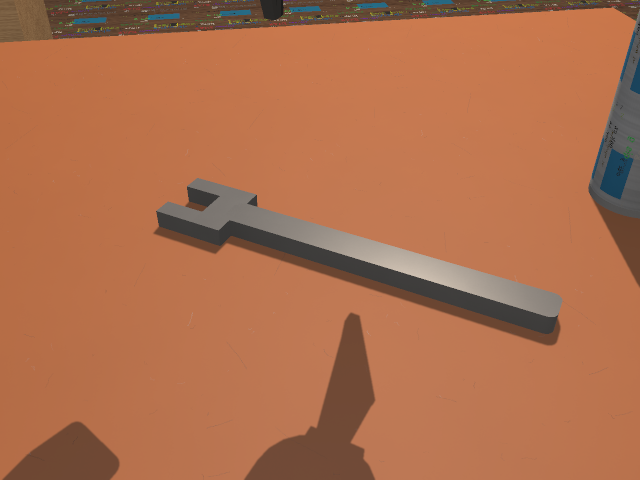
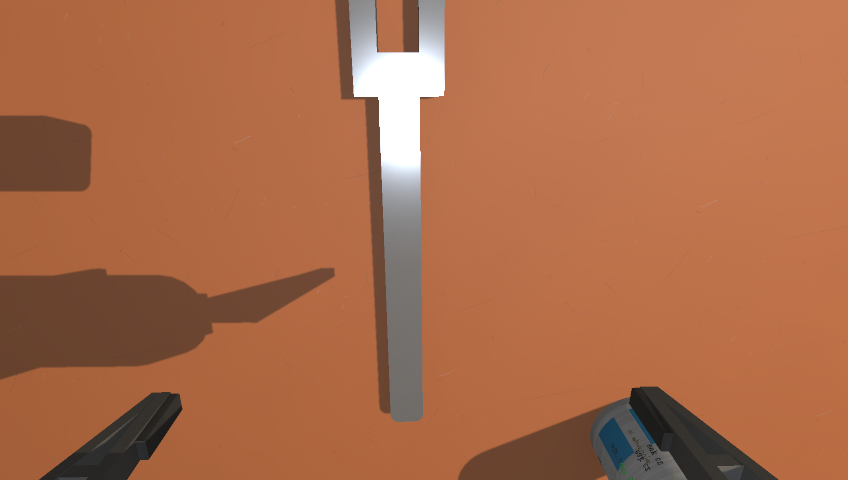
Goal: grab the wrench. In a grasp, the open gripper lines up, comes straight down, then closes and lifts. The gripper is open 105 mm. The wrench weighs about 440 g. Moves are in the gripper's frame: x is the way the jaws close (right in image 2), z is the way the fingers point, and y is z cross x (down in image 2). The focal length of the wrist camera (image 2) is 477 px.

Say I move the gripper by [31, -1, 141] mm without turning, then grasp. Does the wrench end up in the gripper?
Yes

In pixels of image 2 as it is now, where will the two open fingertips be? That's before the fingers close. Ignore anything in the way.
[365, 219] and [568, 218]

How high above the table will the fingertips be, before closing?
8 mm
